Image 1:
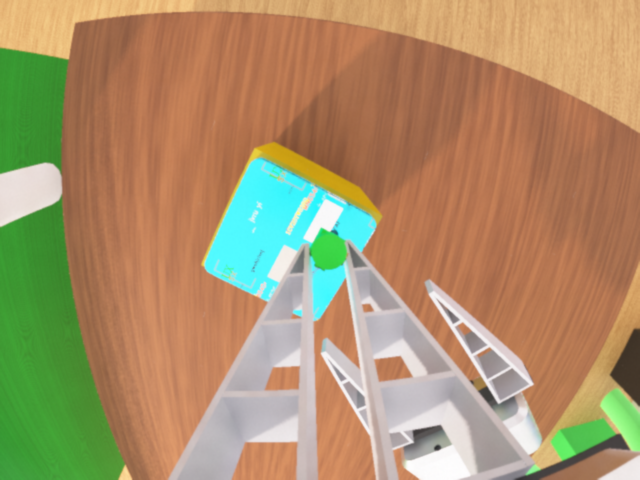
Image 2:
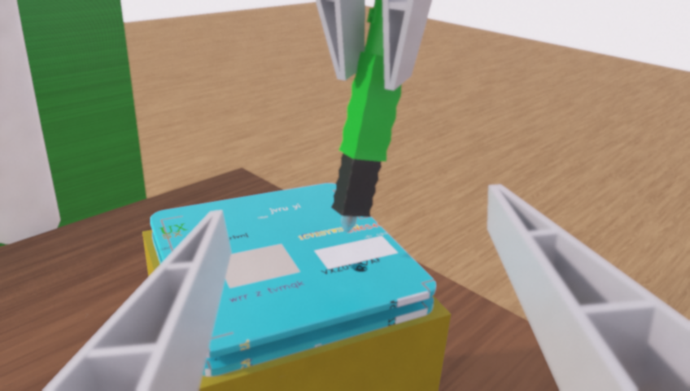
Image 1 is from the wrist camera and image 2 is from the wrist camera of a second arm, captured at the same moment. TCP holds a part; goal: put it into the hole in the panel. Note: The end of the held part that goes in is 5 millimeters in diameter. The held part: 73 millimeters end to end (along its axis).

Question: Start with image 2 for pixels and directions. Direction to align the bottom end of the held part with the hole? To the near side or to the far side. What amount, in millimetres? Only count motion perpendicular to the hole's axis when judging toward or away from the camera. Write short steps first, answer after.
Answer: Image 2: tip at (346, 231), hole at (360, 266)
Image 1: tip at (323, 239), hole at (333, 234)
Let g be the gap along the axis, d the offset away from image 2's camera, and s the offset to the right in image 2
s ≈ -5.3 mm
In image 2 it looks 11.1 mm out along the axis: 0.82 g + 0.57 d + 0.01 s = 11.1
In image 1 it looks 1.7 mm out along the axis: 0.31 g - 0.89 d - 0.35 s = 1.7
Solving: g = 10.9 mm, d = 4.0 mm
Final answer: near side, 4.0 mm

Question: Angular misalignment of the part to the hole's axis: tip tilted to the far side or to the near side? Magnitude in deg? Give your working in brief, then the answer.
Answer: If it were straight, the part would be seen about 59° from end-on
It's seen about 72° from end-on
Its rear end leans 72 - 59 = 13° to the far side, so its tip points to the near side
Final answer: near side, 13°

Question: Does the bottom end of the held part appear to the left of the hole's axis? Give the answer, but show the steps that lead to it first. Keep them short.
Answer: Tip at (346, 231), hole at (360, 266)
Gap along the axis ≈ 10.9 mm
Pushed straight in, it lands at (345, 259)
Its miss has a component of 15.8 px left
Scale that way ≈ 3.0 px/mm
Offset = 15.8 / 3.0 = 5.3 mm
Final answer: yes

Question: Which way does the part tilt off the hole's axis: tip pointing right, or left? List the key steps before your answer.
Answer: Tip at (346, 231)
50 mm back along its center line: (378, 78)
If it were straight, that would be at (354, 82)
The difference has a component of 23.7 px right
At about 3.37 px/mm, that's 23.7 / 3.37 = 7.0 mm
Its rear end leans asin(7.0 / 50) = 8° that way, so its tip points left
Final answer: left
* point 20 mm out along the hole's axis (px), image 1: (336, 245)
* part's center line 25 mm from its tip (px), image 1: (324, 242)
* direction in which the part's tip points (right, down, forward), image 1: [-0.02, -0.06, 1.00]
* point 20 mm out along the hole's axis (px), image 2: (364, 213)
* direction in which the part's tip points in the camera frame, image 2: [-0.20, 0.95, 0.25]
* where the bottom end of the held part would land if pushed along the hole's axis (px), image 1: (322, 233)

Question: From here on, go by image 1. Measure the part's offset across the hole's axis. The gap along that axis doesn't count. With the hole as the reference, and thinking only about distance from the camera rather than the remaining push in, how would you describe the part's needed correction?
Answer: Further from the camera

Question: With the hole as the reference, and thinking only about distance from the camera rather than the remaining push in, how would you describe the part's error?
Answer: Closer to the camera than the target
